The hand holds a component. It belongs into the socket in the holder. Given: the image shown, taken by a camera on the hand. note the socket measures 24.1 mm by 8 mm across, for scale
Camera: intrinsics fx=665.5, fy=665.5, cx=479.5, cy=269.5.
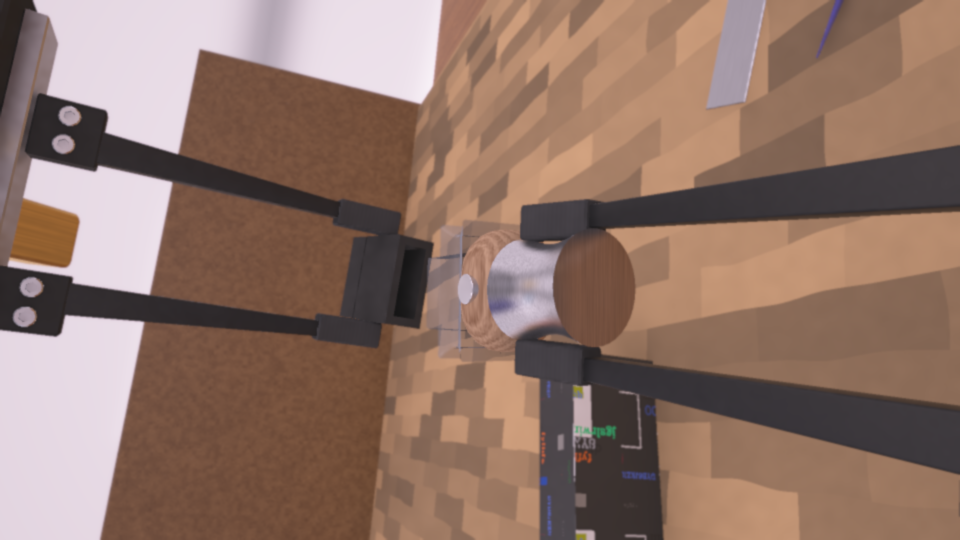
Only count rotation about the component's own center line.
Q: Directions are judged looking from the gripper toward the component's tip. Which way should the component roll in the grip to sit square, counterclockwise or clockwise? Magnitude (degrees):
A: 0°
